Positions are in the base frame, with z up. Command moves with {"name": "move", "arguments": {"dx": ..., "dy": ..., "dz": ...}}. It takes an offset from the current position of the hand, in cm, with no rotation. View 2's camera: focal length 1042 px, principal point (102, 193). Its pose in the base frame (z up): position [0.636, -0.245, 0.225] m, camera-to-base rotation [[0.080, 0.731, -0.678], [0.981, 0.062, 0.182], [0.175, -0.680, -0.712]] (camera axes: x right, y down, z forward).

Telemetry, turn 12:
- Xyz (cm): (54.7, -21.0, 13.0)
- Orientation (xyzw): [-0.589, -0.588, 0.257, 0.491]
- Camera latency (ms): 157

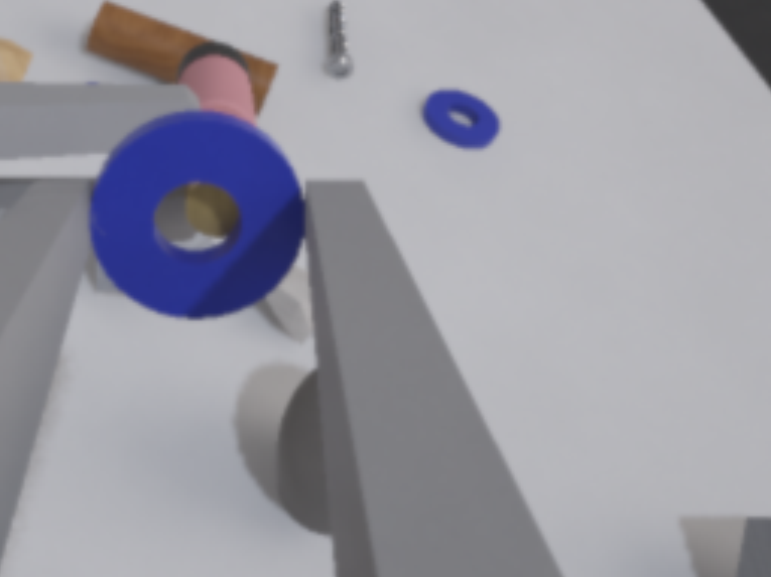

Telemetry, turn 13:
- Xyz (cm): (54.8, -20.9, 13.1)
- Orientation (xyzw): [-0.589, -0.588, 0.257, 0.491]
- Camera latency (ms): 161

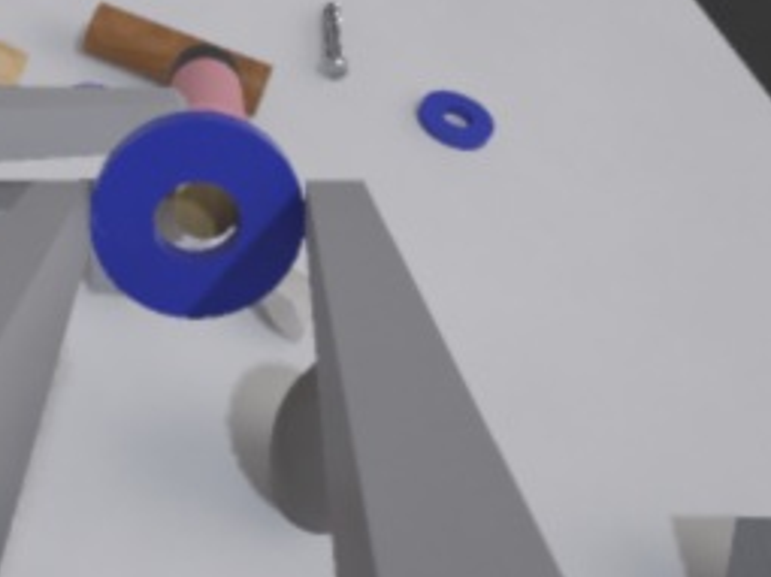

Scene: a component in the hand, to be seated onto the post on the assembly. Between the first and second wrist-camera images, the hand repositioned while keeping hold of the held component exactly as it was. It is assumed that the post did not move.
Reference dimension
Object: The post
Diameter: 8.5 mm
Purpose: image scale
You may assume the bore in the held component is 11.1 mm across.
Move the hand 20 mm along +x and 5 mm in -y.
{"name": "move", "arguments": {"dx": 2.0, "dy": -0.5, "dz": 0.0}}
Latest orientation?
[-0.589, -0.588, 0.257, 0.491]
